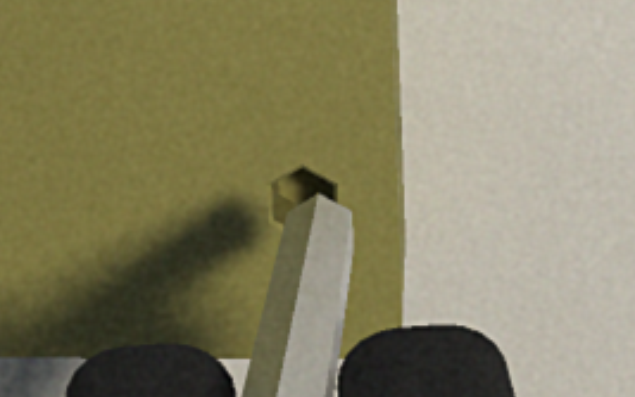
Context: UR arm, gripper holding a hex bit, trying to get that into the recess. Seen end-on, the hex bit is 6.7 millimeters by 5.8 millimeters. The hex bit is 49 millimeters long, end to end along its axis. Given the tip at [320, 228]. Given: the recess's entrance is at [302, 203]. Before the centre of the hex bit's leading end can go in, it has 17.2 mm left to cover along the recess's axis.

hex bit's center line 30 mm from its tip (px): [294, 365]
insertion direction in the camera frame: [0.11, -0.11, 0.99]
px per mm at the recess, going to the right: 10.1
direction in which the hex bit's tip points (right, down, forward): [0.12, -0.10, 0.99]
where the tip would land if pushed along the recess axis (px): [330, 167]
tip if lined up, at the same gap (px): [289, 267]

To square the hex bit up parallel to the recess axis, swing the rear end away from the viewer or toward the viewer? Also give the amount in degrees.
away, 1°

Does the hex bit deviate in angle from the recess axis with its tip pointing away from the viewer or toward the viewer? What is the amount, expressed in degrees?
away, 1°

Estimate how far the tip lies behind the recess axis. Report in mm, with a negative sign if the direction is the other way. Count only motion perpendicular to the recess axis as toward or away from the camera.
-4.2

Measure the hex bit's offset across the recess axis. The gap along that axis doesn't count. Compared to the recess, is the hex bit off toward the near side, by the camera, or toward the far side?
Toward the near side, 4.2 mm.
